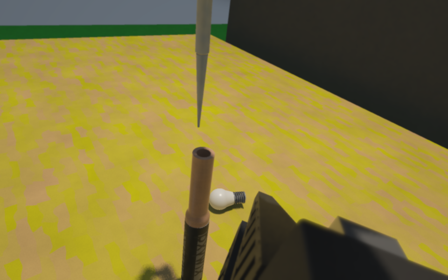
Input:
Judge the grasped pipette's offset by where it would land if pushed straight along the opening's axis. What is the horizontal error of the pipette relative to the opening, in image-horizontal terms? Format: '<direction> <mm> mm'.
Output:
left 3.9 mm
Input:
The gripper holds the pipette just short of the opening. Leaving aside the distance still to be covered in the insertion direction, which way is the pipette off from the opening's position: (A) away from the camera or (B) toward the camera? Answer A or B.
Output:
A
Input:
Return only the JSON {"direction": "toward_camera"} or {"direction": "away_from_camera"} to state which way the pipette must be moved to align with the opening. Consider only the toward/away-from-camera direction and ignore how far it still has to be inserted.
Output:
{"direction": "toward_camera"}
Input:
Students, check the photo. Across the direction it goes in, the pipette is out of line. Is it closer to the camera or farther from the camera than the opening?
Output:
Farther
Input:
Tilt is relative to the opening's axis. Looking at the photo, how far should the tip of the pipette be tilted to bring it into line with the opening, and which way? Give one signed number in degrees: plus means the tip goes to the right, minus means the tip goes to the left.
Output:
-2°
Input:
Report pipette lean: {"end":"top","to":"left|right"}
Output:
{"end":"top","to":"left"}
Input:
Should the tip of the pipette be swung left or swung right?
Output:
It should be swung left.
